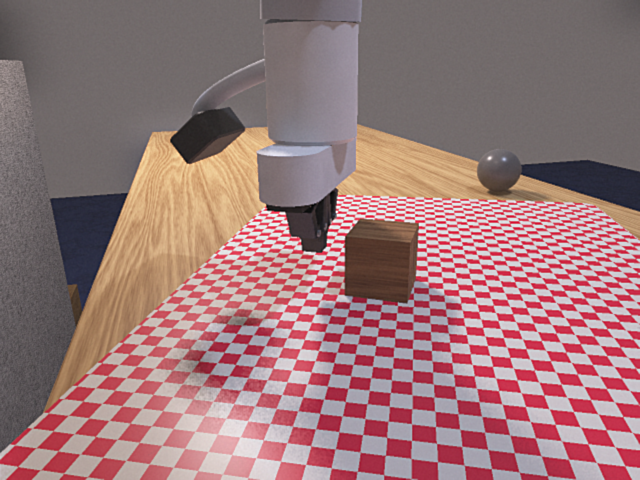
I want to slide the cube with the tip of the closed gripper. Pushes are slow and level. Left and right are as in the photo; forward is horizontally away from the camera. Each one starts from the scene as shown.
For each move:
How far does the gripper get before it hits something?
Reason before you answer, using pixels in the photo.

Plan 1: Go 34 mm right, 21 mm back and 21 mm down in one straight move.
Path of the gripper's tip: (314, 248) to (360, 284)
Height above the table: 33 mm to 13 mm
After 16 mm, a finger hits the cube at (347, 235).
Answer: About 16 mm

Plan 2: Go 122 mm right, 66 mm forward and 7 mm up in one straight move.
Path of the gripper's tip: (314, 248) to (453, 213)
Height above the table: 33 mm to 41 mm
After 22 mm, a finger hits the cube at (346, 235).
Answer: About 22 mm
